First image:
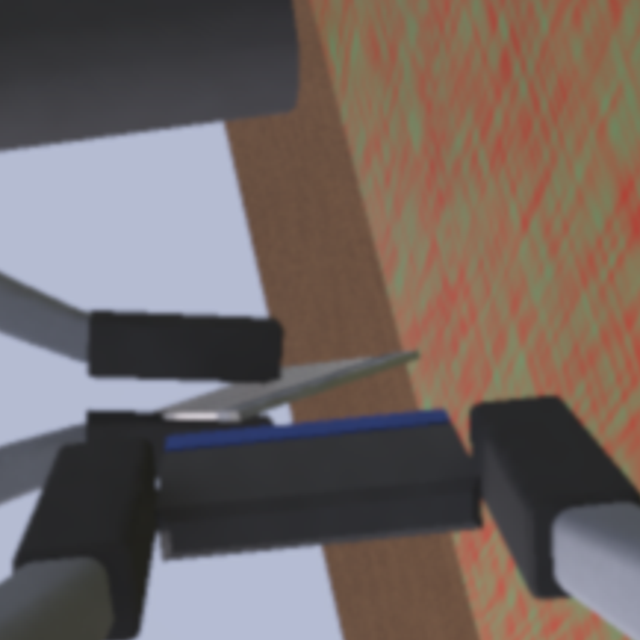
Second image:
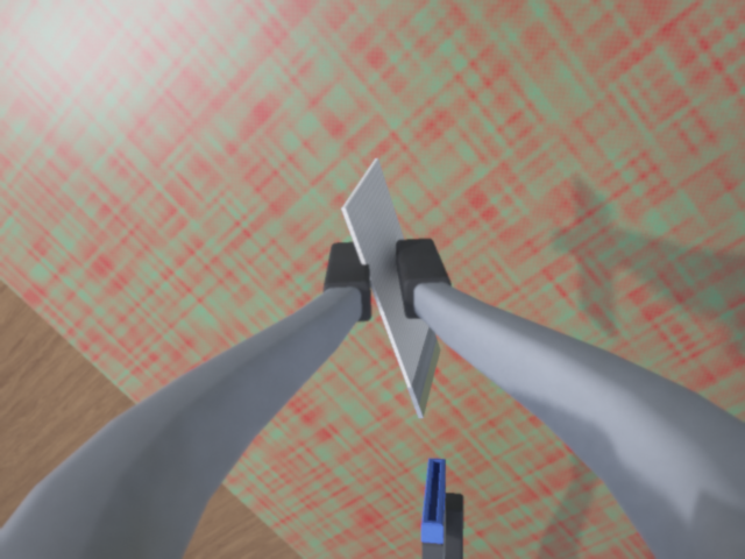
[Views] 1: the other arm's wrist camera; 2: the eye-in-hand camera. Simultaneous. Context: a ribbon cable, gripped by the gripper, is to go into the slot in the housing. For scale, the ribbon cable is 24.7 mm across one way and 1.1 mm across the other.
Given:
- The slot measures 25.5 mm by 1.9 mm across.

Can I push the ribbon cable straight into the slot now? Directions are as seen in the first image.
Not yet. Swing the ribbon cable's back end 19° right and 12° closer to the camera, pivoting on its leading end. Twist it 10° counterclockwise, as seen from its back end. Move the ribbon cable 0.38 cm left and 0.16 cm closer to the camera. Then slide it straight in.
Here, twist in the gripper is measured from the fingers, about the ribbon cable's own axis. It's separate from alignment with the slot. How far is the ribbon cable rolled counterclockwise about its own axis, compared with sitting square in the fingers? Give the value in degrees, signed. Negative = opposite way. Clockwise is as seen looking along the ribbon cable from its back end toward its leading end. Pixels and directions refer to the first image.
-17
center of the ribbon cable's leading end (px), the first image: (330, 384)
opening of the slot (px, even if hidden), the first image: (308, 444)
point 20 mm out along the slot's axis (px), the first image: (300, 394)
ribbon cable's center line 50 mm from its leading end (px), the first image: (221, 392)
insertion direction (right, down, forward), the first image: [0.02, 0.32, -0.95]
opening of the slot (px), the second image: (434, 487)
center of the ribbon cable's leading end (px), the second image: (430, 381)
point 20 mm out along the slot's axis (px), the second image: (434, 417)
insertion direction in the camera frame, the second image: [0.03, 0.97, 0.24]
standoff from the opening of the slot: 2.78 cm
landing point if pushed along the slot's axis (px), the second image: (431, 478)
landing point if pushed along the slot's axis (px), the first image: (347, 450)
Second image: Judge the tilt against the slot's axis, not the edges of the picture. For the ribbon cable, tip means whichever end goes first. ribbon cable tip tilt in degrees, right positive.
14
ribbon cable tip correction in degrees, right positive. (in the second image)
-14
